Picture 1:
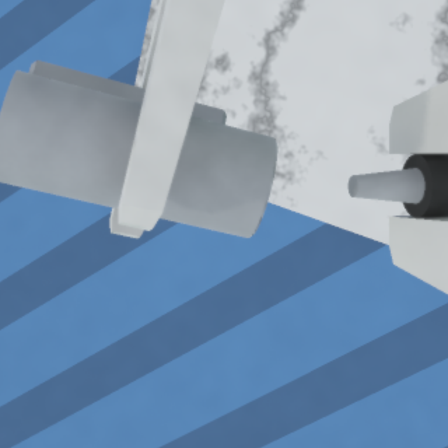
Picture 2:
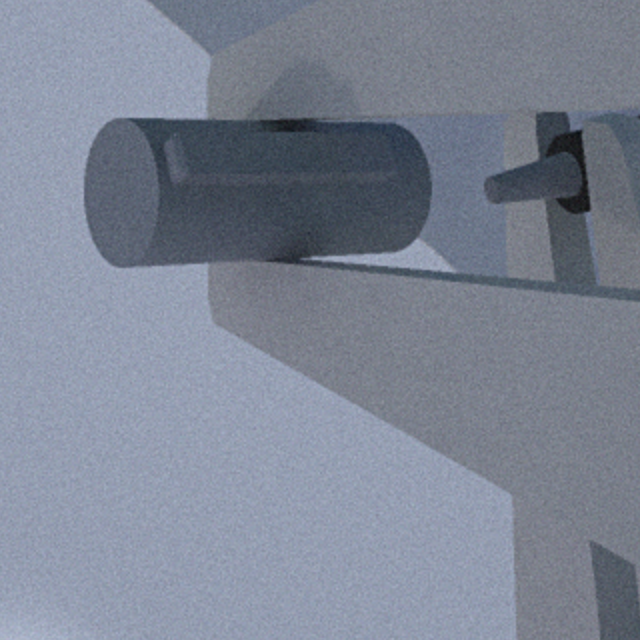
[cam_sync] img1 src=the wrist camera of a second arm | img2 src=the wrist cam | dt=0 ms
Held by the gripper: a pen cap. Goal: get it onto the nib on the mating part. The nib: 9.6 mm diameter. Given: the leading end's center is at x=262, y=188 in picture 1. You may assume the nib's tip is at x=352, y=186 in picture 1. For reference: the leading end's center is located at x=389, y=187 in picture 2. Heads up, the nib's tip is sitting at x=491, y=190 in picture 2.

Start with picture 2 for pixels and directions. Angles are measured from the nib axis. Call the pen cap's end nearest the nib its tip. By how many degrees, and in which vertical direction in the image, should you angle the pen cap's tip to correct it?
7.9° up
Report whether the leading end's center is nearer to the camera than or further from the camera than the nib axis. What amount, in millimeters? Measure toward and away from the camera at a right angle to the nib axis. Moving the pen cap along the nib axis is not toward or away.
nearer, 0.4 mm
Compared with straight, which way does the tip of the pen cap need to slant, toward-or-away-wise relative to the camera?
Toward the camera
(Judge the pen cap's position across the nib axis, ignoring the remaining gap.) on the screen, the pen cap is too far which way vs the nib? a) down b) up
b
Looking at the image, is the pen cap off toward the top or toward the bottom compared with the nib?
It's off toward the top of the image.
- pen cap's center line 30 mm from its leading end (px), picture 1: x=13, y=127
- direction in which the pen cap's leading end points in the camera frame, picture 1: [0.91, 0.25, 0.32]
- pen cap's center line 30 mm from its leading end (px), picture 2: x=131, y=192
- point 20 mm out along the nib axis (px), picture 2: x=316, y=227
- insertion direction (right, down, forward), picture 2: [0.92, -0.18, 0.36]
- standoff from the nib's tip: 11.6 mm
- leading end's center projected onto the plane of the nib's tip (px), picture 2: x=488, y=167
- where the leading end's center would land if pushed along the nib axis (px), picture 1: x=344, y=187
